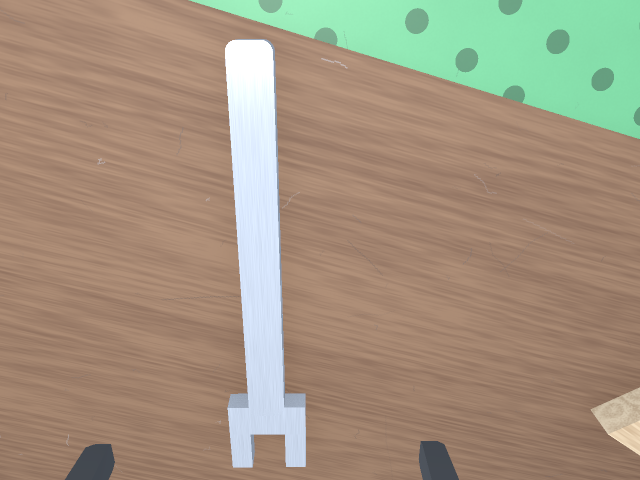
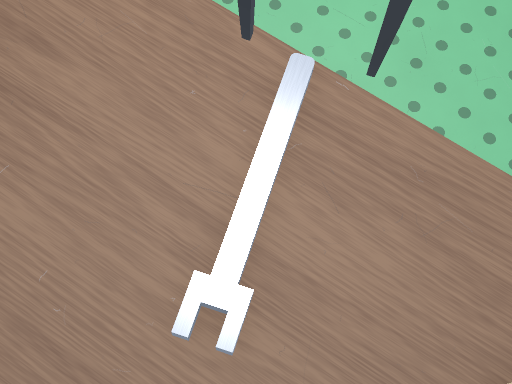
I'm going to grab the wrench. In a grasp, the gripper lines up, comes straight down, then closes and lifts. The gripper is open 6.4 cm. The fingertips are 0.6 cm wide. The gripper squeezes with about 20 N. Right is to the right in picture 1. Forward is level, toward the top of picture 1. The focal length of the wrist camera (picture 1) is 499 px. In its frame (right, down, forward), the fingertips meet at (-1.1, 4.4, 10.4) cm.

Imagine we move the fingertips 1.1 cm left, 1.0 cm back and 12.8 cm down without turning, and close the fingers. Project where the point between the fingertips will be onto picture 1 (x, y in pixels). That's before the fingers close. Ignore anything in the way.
(266, 243)

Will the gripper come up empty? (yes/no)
no
